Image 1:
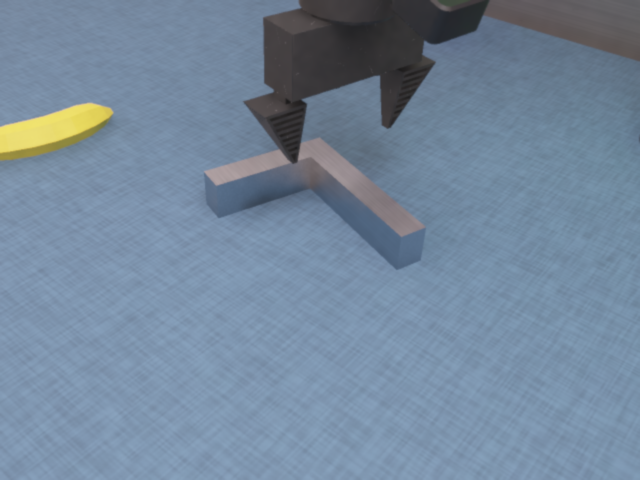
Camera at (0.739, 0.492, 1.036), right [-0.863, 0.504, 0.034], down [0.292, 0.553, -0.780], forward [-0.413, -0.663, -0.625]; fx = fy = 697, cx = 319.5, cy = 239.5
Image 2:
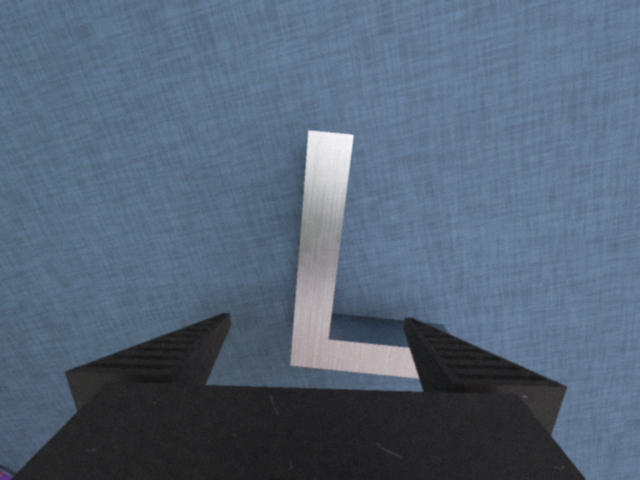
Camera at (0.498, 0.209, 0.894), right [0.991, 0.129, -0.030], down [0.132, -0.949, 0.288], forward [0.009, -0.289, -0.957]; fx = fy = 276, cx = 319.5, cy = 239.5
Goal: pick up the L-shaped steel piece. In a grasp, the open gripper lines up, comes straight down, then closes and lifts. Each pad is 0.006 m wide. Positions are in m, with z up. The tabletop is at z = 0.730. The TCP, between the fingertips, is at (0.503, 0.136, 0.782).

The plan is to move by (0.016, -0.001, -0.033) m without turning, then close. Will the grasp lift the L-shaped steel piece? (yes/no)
yes

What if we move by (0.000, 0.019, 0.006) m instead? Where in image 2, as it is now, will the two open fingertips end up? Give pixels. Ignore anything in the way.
(227, 288) and (417, 292)

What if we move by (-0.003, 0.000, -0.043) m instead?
(249, 279) and (381, 282)
